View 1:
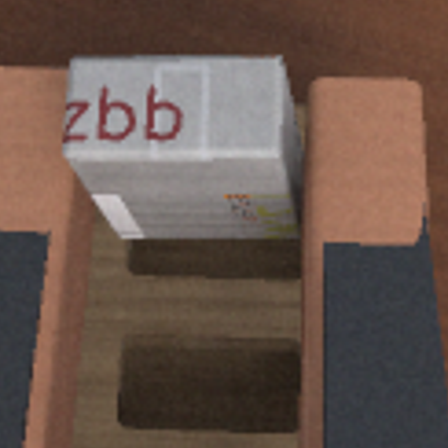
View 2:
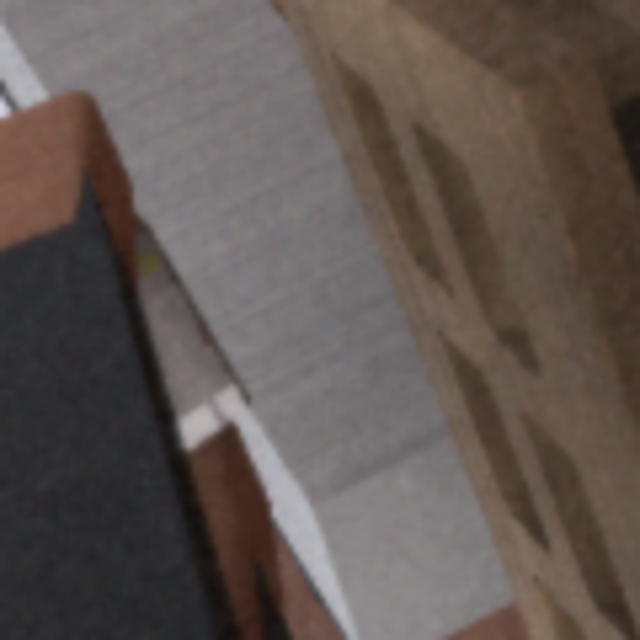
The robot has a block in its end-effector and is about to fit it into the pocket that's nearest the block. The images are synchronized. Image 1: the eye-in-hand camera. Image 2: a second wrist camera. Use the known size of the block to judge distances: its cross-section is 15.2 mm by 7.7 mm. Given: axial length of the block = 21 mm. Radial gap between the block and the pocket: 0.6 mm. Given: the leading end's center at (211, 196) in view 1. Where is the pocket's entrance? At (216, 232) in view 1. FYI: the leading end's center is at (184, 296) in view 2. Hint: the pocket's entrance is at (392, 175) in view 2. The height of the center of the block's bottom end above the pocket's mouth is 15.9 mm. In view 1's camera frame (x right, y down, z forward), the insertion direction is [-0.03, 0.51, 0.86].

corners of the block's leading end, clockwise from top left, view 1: (129, 158), (298, 157), (297, 234), (124, 234)
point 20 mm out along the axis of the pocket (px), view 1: (211, 153)
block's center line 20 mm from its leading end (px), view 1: (174, 110)
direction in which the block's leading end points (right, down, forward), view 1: [0.08, 0.47, 0.88]
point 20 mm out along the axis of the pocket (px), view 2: (118, 312)
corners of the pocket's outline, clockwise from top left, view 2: (327, 49), (374, 87), (457, 303), (408, 257)
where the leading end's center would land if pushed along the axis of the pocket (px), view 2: (404, 186)
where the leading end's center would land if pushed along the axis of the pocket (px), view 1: (215, 255)

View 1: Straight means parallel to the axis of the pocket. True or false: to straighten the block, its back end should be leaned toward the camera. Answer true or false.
false

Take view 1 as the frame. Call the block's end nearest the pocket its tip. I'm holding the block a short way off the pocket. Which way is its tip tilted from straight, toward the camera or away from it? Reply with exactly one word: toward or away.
away

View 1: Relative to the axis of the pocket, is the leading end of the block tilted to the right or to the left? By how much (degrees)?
right, 6 degrees

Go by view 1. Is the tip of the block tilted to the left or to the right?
The tip is tilted to the right.

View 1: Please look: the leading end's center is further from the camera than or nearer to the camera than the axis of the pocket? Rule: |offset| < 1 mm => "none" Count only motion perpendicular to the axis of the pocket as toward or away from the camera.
nearer

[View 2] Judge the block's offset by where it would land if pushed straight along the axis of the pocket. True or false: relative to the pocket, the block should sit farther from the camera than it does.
True
